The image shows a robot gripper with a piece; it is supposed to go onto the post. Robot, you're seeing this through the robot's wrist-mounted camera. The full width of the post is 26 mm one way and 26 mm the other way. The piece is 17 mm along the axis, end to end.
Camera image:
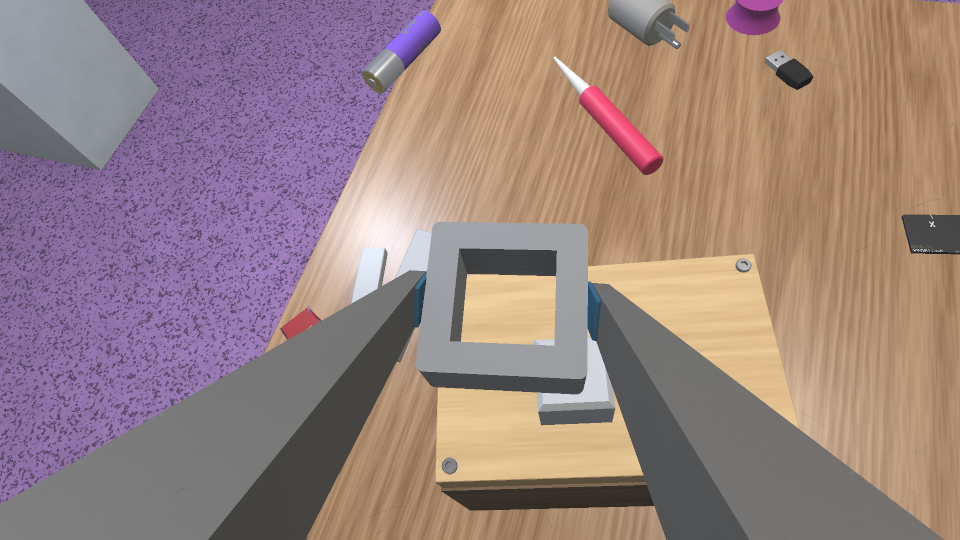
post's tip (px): (573, 371)
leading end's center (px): (508, 317)
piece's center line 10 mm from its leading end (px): (506, 304)
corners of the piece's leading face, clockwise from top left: (443, 248), (584, 251), (583, 395), (427, 387)
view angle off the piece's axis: 20 degrees
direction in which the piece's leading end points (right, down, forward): [0.11, 0.41, 0.90]
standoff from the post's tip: 42.0 mm
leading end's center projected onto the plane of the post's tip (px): (520, 363)
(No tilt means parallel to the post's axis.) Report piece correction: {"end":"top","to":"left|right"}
{"end":"top","to":"left"}
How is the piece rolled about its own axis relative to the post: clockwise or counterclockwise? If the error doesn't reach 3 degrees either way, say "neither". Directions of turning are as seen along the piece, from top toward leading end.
clockwise
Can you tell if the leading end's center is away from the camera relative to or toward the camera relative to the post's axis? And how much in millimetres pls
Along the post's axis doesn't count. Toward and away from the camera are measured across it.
5.0 mm away
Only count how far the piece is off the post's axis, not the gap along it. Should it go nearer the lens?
Yes
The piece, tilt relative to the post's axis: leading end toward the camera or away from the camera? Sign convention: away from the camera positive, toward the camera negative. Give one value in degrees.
4
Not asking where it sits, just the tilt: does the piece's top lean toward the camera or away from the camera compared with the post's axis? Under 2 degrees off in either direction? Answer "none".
toward
